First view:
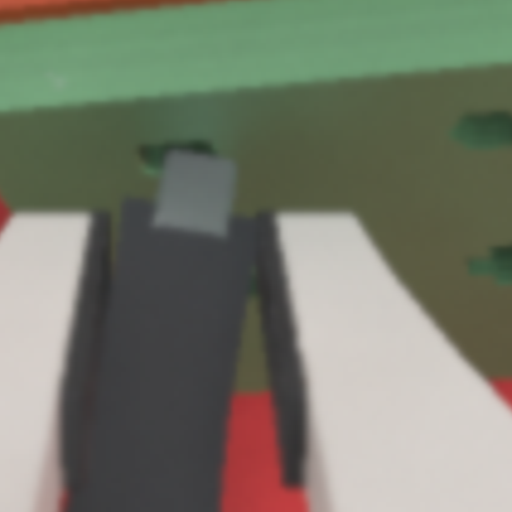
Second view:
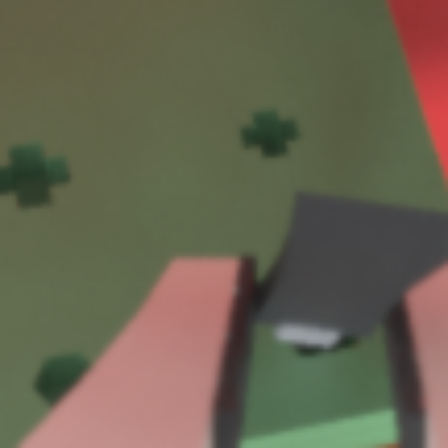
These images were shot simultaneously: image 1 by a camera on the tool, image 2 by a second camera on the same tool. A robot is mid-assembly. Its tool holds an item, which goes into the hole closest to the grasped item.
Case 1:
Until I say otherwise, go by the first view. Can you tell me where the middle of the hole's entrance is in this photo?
(177, 158)

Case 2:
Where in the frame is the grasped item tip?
(199, 173)

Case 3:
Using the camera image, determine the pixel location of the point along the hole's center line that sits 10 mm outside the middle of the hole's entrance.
(172, 261)

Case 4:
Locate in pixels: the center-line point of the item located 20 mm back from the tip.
(172, 338)

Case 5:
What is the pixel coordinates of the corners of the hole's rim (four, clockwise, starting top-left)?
(134, 148), (208, 141), (220, 168), (147, 174)

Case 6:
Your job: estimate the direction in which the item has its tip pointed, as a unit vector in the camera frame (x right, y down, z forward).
[0.11, -0.68, 0.73]

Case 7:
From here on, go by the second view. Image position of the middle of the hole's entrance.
(324, 330)

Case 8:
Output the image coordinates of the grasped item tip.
(306, 322)

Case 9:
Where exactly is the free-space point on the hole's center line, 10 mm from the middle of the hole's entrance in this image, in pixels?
(328, 282)

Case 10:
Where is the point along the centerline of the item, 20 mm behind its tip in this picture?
(329, 289)

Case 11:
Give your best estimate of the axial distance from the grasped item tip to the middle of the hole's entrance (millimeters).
1.2 mm

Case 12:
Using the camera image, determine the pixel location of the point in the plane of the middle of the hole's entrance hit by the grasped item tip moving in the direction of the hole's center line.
(305, 327)

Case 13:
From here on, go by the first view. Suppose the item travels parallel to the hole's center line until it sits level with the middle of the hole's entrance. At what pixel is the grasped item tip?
(199, 160)

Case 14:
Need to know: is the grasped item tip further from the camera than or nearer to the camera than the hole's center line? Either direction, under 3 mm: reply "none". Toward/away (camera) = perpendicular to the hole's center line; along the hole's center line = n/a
none

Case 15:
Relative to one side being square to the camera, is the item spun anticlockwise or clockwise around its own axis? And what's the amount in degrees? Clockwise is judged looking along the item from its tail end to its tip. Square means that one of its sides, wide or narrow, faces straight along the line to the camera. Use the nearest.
Can't tell exactly from this view: probably between 21° clockwise and 10° anticlockwise. I'd look again from closer, or from another side.

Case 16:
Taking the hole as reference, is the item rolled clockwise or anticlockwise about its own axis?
clockwise

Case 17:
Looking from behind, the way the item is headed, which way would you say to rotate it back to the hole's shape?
Counterclockwise.

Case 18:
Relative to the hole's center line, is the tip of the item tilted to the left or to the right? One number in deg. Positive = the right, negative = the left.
5

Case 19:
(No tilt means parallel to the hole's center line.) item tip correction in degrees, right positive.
-5

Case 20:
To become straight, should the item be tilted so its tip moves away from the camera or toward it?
It should be tilted so its tip moves toward the camera.

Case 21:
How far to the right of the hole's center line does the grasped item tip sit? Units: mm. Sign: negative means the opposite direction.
1.9

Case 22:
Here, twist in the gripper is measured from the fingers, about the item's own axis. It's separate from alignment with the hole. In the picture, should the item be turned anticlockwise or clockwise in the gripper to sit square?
anticlockwise

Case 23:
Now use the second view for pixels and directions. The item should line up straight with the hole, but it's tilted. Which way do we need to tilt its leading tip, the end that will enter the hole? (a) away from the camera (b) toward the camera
b

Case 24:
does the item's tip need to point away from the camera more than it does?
no
